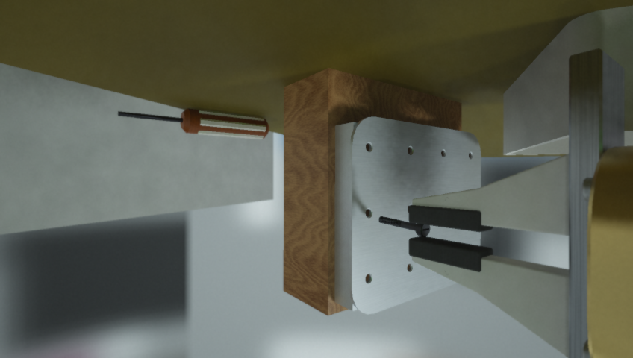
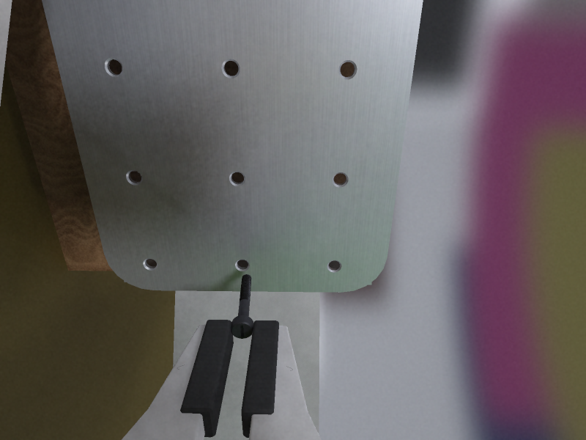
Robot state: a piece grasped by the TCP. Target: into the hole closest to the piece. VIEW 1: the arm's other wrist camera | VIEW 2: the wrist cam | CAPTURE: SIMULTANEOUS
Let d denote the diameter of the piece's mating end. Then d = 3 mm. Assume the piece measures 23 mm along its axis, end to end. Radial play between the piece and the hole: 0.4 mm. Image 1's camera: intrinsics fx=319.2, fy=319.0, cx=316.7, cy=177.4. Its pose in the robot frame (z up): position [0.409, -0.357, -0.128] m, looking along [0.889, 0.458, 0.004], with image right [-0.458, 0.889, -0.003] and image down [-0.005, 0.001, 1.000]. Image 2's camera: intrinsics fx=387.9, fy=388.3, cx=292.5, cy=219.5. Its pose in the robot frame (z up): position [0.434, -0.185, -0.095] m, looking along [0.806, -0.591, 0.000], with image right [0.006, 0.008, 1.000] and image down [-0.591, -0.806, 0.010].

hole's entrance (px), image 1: (369, 212)
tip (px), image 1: (380, 219)
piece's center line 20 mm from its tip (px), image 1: (419, 228)
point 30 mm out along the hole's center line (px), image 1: (427, 220)
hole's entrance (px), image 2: (242, 265)
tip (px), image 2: (246, 277)
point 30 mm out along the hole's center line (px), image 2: (228, 331)
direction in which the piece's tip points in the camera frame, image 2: [-0.05, -0.46, 0.88]
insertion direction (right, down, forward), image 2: [0.00, -0.45, 0.89]
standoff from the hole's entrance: 7.0 mm
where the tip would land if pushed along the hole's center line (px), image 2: (249, 265)
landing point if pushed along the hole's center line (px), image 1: (369, 217)
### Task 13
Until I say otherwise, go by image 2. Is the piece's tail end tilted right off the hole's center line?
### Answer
yes
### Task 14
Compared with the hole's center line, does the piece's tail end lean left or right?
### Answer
right
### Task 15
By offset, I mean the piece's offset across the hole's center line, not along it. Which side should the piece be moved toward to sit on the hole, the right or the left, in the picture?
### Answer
left
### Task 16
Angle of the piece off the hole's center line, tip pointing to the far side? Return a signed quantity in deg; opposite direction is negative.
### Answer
0
